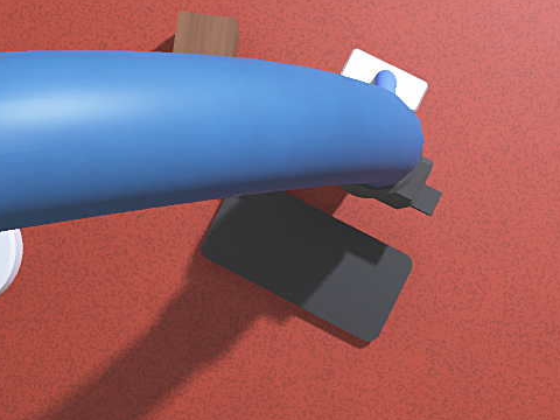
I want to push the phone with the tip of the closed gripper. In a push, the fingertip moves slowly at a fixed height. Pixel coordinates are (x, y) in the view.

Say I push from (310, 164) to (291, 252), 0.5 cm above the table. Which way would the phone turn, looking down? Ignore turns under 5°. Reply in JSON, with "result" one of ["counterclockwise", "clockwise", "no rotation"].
{"result": "counterclockwise"}
